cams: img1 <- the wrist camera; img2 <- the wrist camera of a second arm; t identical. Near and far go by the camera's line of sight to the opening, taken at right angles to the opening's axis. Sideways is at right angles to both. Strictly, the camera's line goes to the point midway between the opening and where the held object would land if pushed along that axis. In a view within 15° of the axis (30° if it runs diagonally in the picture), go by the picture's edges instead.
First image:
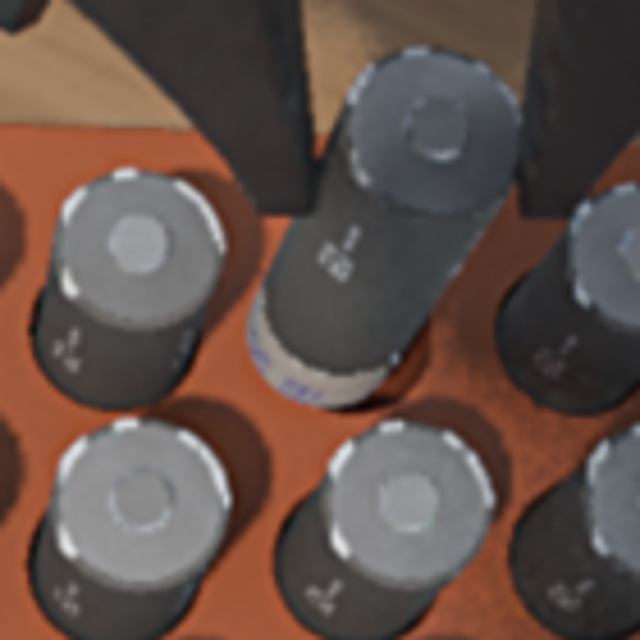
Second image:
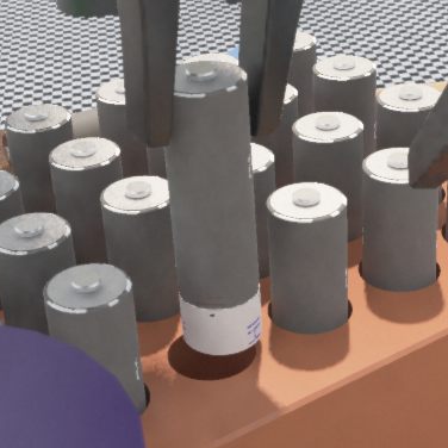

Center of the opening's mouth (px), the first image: (350, 334)
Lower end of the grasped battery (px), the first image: (322, 334)
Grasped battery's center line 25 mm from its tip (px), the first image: (372, 244)
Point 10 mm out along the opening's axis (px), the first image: (369, 301)
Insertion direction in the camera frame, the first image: [-0.21, 0.34, 0.92]
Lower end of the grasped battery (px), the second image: (222, 332)
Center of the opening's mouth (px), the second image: (211, 352)
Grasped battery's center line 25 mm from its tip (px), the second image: (212, 212)
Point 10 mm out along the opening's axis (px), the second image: (207, 306)
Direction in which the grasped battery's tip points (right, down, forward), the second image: [0.08, 0.87, 0.48]
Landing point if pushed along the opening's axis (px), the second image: (223, 343)
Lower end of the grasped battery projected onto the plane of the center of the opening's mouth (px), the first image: (317, 342)

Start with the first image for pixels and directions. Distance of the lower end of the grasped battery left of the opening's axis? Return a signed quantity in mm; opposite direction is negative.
2.3

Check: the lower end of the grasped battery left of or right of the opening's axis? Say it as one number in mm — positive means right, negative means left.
-2.3

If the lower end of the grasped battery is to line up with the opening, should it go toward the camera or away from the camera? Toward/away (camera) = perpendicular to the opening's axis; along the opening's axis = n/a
Away

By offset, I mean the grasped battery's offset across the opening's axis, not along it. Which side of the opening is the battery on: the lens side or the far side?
the lens side

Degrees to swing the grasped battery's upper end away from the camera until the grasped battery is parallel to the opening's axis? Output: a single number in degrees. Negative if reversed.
0

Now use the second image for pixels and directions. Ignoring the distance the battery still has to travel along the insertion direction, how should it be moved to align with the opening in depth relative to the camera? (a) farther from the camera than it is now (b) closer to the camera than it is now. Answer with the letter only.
b
